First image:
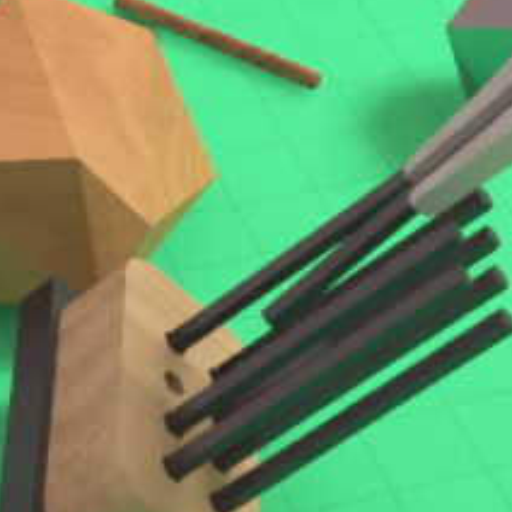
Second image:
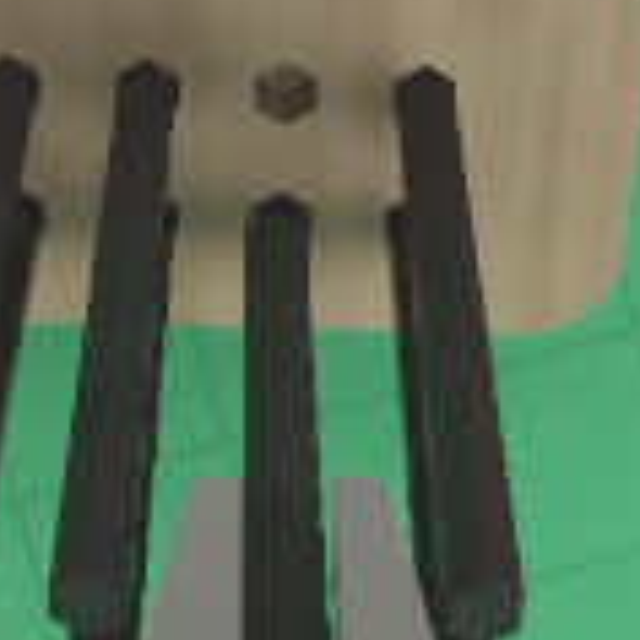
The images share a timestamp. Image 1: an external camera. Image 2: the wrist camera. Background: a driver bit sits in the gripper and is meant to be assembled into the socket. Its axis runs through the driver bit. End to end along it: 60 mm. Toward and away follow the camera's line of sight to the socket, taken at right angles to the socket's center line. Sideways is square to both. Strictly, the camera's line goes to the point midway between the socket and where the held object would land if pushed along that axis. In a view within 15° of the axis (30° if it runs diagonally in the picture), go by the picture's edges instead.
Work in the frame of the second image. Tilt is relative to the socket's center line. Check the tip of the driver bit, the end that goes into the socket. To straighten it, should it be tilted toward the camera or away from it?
Toward the camera
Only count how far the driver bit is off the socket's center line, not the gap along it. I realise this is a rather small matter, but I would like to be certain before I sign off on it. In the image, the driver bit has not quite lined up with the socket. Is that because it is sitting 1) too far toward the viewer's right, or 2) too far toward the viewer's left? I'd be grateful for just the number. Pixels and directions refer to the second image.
2
